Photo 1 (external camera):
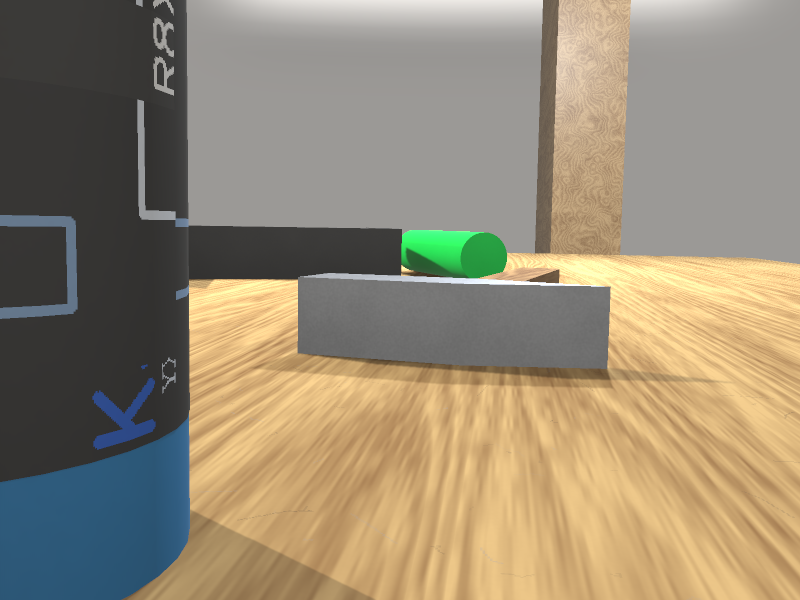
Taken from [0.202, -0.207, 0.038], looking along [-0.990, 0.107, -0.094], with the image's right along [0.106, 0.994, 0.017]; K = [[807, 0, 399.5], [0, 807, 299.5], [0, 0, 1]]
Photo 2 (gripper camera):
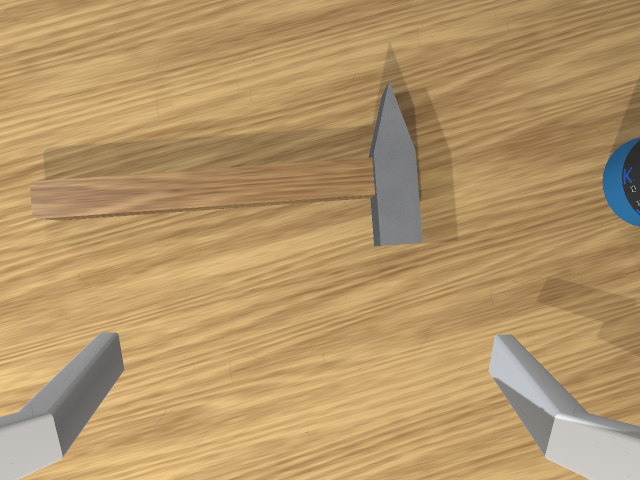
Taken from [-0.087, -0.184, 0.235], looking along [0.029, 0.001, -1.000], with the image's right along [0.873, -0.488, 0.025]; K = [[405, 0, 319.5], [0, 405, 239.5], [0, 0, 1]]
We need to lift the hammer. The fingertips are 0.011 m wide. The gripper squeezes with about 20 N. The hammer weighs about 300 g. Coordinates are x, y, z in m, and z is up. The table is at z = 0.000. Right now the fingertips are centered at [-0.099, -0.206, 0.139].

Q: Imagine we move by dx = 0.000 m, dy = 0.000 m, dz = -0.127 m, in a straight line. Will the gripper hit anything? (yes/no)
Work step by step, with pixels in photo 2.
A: Path of the gripper's tip: [308, 353] to [309, 292]
Height above the table: 0.139 m to 0.012 m
Nothing is in the way.
Answer: no

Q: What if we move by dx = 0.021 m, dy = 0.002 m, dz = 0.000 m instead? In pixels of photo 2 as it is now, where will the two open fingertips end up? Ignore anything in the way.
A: [198, 300] and [564, 303]

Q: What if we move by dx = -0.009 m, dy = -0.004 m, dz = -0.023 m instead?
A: [139, 360] and [438, 361]

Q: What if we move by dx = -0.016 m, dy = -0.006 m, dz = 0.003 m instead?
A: [68, 414] and [451, 415]

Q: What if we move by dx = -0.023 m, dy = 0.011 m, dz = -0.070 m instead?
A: [138, 311] and [353, 313]

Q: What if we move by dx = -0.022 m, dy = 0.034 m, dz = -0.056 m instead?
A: [95, 260] and [329, 262]
